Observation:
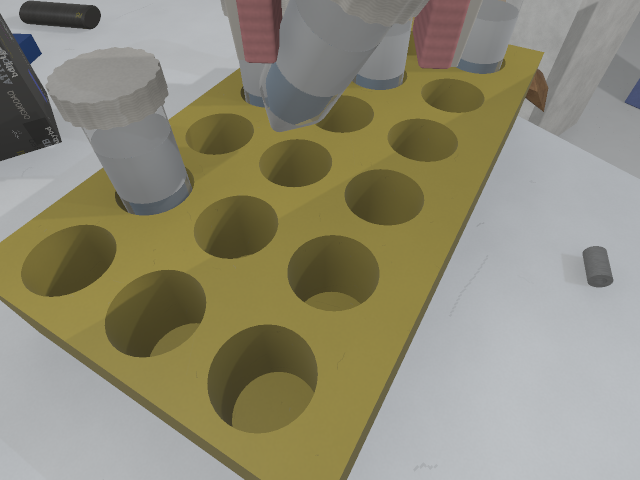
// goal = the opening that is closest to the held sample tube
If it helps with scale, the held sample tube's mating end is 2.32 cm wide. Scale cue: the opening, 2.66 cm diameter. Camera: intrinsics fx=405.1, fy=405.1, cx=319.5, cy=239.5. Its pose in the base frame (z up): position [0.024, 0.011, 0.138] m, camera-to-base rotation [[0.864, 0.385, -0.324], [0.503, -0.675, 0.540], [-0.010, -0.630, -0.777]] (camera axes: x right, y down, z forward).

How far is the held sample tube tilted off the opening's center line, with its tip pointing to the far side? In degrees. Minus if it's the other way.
27
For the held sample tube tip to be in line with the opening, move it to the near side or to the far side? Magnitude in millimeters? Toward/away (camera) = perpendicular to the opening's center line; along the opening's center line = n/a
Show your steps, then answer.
Tip at (278, 124), opening at (295, 161)
Gap along the axis ≈ 11.2 mm
Pushed straight in, it lands at (280, 150)
Its miss has a component of 12.9 px to the far side
Scale that way ≈ 1.74 px/mm
Offset = 12.9 / 1.74 = 7.4 mm
So: Near side, 7.4 mm
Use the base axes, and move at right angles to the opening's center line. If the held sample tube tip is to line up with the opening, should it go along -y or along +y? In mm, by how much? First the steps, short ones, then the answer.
Move right ≈ 5.1 mm, along [0.81, 0.59, 0.00]
Move to the far side ≈ -7.4 mm, along [-0.59, 0.81, 0.00]
y: 5.1 × 0.59 + -7.4 × 0.81 = -3.0 mm
So: -y, 3.0 mm
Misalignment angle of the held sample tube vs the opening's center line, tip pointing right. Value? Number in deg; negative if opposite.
-19
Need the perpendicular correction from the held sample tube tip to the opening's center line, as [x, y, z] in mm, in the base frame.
[8.5, -3.0, 0.0]
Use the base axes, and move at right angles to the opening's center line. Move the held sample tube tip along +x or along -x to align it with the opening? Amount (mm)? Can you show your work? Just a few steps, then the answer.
Move right ≈ 5.1 mm, along [0.81, 0.59, 0.00]
Move to the far side ≈ -7.4 mm, along [-0.59, 0.81, 0.00]
x: 5.1 × 0.81 + -7.4 × -0.59 = 8.5 mm
So: +x, 8.5 mm
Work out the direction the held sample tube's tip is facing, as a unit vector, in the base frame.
[-0.52, 0.15, -0.84]
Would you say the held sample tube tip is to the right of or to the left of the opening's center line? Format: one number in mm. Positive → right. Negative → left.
-5.1
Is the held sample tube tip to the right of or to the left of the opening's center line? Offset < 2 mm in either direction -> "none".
Left
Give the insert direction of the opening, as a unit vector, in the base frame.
[0.00, 0.00, -1.00]
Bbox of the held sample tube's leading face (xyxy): [270, 117, 285, 132]
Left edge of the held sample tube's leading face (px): (270, 123)
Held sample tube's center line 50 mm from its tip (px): (333, 23)
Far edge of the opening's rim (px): (293, 139)
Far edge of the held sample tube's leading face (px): (278, 117)
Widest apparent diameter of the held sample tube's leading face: 17 px
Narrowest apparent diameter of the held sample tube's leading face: 14 px
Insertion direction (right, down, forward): [0.01, 0.63, 0.78]
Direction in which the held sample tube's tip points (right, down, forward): [-0.36, 0.23, 0.90]
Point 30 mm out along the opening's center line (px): (290, 85)
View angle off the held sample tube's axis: 33°
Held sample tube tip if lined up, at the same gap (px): (293, 136)
